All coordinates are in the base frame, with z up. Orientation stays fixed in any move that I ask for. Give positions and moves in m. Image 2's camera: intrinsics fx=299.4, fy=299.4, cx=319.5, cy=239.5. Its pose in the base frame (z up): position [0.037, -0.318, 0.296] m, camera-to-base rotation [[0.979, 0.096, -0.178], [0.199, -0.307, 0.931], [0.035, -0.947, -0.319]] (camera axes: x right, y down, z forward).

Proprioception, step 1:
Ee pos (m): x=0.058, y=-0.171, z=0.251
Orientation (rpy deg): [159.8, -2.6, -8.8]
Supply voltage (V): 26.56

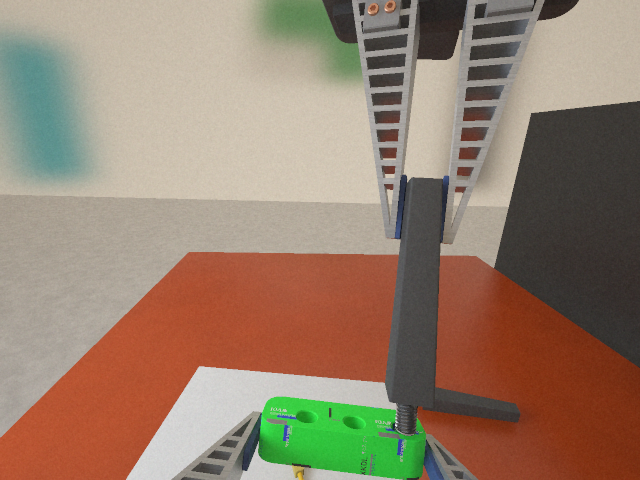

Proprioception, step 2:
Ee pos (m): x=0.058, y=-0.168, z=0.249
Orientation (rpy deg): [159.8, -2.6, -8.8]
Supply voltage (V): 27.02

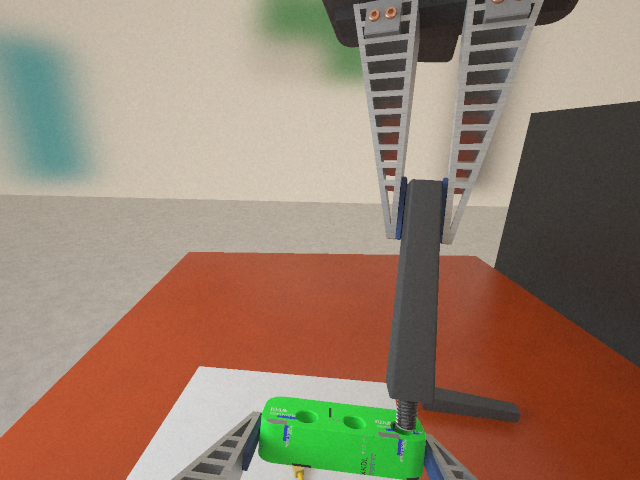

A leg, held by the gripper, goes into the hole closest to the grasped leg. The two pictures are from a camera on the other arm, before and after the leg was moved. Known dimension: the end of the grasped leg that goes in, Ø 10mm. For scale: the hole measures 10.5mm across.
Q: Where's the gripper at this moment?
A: x=0.058, y=-0.168, z=0.249
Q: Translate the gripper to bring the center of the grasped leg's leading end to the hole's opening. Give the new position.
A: x=0.056, y=-0.168, z=0.248
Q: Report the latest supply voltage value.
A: 27.02 V
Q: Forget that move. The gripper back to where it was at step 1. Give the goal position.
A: x=0.058, y=-0.171, z=0.251
